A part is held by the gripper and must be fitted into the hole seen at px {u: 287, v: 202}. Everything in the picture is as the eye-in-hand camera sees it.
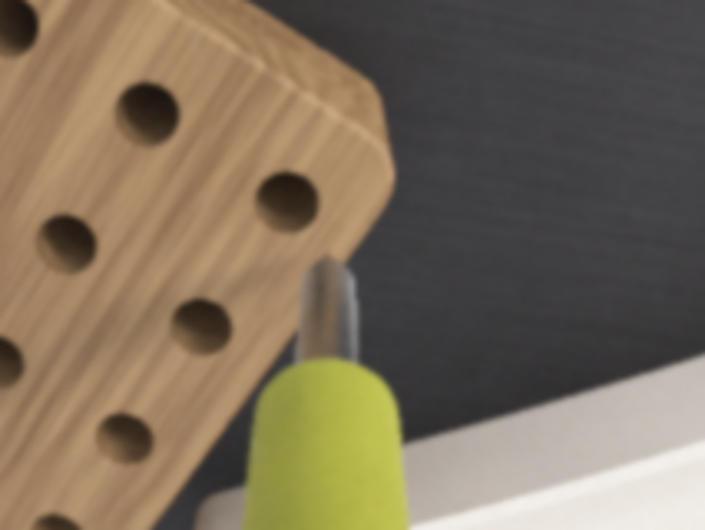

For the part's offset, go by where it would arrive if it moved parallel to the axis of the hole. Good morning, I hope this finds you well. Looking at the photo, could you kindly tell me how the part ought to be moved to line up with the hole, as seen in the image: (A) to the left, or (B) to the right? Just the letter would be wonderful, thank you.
A
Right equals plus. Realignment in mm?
-5 mm
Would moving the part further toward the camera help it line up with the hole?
Yes
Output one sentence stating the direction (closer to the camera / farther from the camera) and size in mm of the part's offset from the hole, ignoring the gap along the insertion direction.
The part is 5 mm farther from the camera.
